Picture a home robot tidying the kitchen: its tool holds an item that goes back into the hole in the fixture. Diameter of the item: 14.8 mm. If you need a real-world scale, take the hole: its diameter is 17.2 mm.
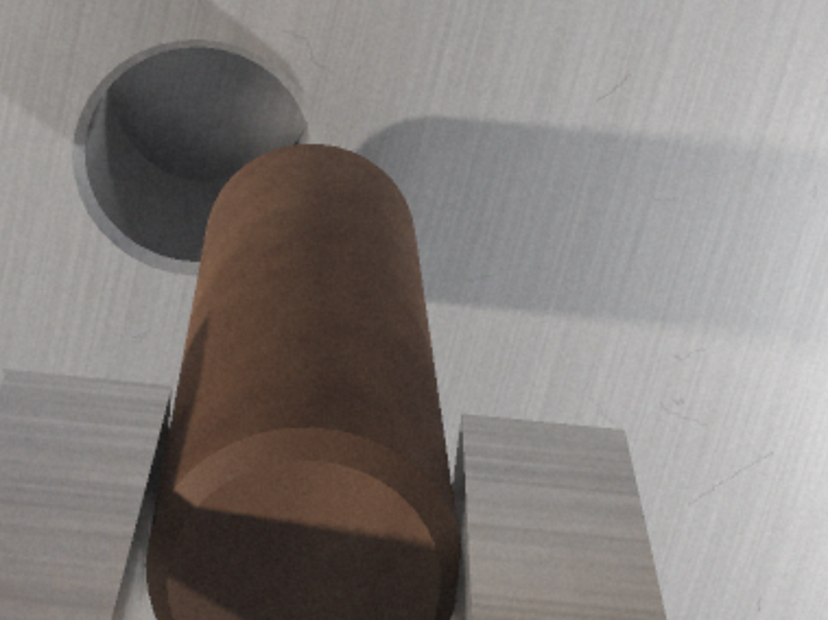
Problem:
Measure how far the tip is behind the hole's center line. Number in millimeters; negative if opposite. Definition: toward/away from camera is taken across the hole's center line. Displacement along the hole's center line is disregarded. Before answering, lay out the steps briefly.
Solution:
Tip at (310, 237), hole at (197, 159)
Gap along the axis ≈ 8.1 mm
Pushed straight in, it lands at (311, 198)
Its miss has a component of 27.0 px away from the viewer
Scale that way ≈ 12.51 px/mm
Offset = 27.0 / 12.51 = 2.2 mm
Final answer: 2.2
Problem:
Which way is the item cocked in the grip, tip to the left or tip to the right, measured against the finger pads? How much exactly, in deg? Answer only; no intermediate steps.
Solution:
left, 2°
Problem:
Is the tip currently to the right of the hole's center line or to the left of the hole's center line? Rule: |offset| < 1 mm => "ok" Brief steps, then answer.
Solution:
Tip at (310, 237), hole at (197, 159)
Gap along the axis ≈ 8.1 mm
Pushed straight in, it lands at (311, 198)
Its miss has a component of 116.6 px to the right
Scale that way ≈ 13.28 px/mm
Offset = 116.6 / 13.28 = 8.8 mm
Final answer: right
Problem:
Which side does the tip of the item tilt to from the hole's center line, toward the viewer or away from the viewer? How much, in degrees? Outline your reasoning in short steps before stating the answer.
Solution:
If it were straight, the item would be seen about 22° from end-on
It's seen about 21° from end-on
Its rear end leans 22 - 21 = 1° toward the viewer, so its tip points away from the viewer
Final answer: away, 1°
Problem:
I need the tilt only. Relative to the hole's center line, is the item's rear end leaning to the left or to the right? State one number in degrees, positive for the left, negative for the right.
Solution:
0
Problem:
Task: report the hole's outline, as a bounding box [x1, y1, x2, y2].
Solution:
[83, 50, 311, 265]
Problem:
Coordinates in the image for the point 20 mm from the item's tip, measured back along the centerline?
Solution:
(308, 361)
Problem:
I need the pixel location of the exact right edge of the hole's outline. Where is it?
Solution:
(311, 170)
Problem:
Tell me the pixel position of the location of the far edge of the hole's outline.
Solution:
(187, 265)
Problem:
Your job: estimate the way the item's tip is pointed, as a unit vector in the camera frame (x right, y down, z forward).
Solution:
[-0.03, -0.24, 0.97]
